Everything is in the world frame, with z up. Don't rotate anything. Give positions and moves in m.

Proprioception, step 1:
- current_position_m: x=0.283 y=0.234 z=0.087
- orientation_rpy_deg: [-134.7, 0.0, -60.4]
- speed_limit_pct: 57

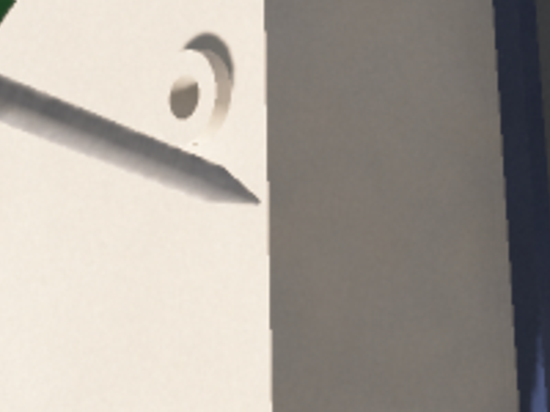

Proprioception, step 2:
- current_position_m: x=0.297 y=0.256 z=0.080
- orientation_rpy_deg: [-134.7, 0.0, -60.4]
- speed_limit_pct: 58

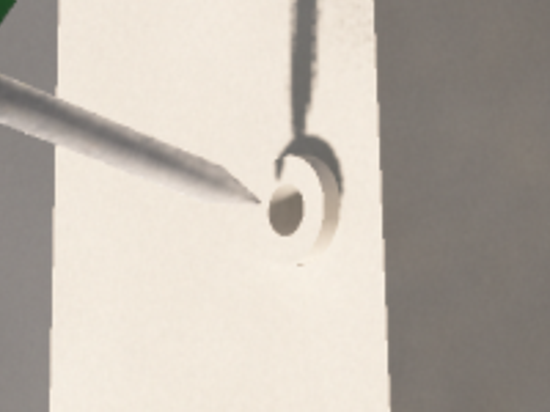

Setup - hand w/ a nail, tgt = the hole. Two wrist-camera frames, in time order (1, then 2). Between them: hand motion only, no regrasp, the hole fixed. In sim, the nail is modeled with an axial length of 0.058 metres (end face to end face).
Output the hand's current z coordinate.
0.080
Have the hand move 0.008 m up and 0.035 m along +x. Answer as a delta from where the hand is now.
x=0.035 y=0.000 z=0.008
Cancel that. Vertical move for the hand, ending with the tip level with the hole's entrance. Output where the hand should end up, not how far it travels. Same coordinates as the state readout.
x=0.297 y=0.256 z=0.078
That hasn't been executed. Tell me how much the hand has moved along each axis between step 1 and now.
x=0.014 y=0.022 z=-0.007
